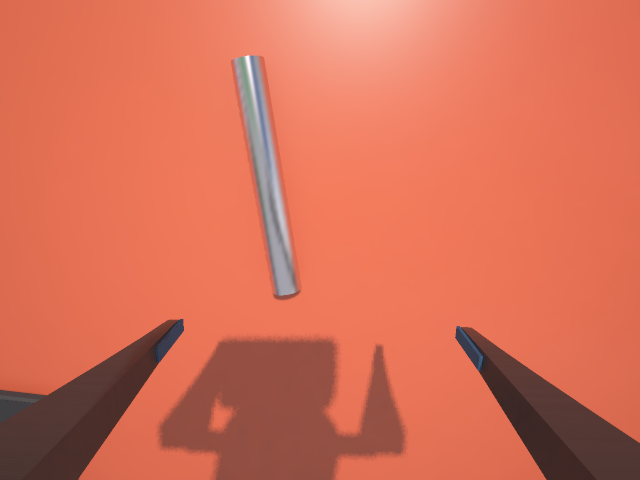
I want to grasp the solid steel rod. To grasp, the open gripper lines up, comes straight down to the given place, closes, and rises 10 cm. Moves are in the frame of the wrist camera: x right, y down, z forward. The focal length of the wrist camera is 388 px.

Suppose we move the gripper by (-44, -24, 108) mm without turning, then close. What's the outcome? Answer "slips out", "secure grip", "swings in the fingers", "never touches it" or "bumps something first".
secure grip

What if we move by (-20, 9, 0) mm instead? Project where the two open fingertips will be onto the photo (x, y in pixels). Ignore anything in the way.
(125, 352) and (396, 359)

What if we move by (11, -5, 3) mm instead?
(219, 309) and (484, 316)

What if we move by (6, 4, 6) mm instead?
(207, 331) and (467, 338)

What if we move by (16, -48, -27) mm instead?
(207, 167) and (548, 175)
